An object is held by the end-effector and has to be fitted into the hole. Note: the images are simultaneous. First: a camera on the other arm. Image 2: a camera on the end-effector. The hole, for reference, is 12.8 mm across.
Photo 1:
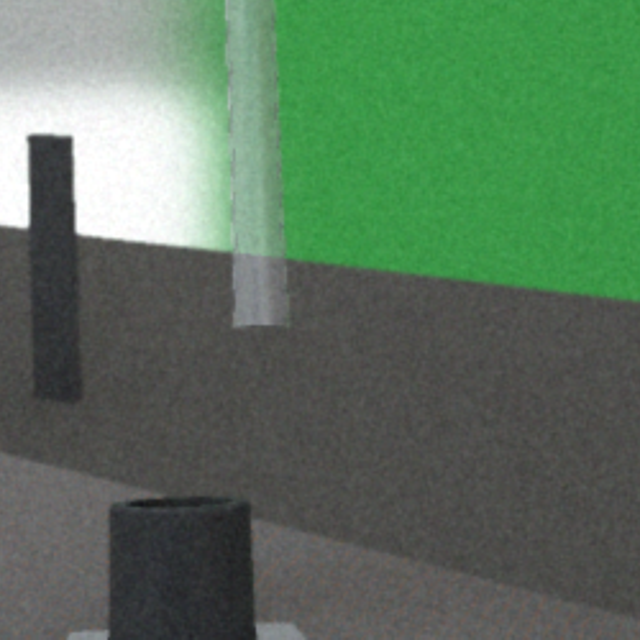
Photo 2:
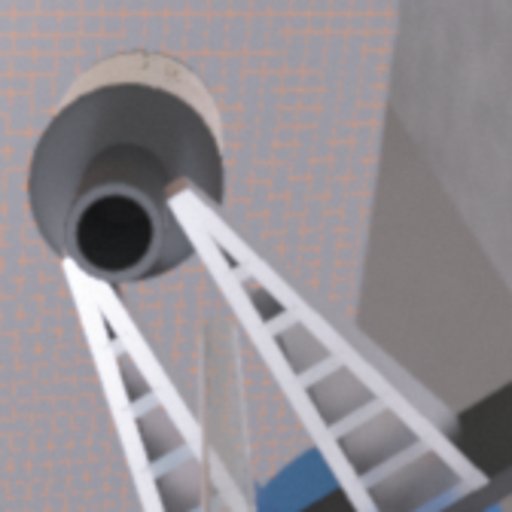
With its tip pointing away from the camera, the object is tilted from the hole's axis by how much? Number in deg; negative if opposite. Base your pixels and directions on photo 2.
0
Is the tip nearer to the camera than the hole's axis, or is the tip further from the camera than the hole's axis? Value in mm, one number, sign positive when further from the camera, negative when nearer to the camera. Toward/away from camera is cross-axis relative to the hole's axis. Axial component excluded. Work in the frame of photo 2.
9
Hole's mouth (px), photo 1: (179, 502)
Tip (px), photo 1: (261, 326)
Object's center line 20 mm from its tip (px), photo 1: (255, 146)
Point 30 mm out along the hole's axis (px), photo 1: (173, 245)
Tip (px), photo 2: (218, 336)
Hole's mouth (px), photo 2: (114, 233)
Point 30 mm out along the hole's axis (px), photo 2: (100, 291)
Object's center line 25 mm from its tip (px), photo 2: (222, 402)
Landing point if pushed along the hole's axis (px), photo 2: (216, 296)
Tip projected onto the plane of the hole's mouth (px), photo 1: (270, 514)
